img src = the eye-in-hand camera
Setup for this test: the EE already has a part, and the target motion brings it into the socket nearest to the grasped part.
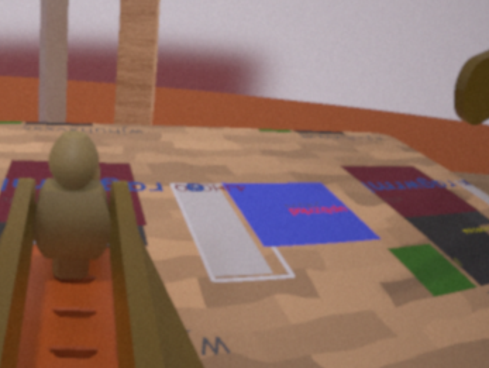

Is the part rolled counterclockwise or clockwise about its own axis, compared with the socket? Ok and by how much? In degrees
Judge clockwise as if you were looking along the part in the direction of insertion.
0.0°
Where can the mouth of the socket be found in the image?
(74, 279)
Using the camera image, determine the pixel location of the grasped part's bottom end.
(70, 276)
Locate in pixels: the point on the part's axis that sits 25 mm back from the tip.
(72, 213)
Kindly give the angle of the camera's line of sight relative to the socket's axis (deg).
53.6
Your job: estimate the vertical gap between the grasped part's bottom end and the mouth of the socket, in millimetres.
1
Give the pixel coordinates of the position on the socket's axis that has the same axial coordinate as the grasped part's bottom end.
(75, 276)
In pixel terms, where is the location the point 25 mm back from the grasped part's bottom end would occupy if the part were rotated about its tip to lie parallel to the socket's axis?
(72, 213)
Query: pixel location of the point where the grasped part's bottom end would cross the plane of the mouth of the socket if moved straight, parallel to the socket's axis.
(70, 279)
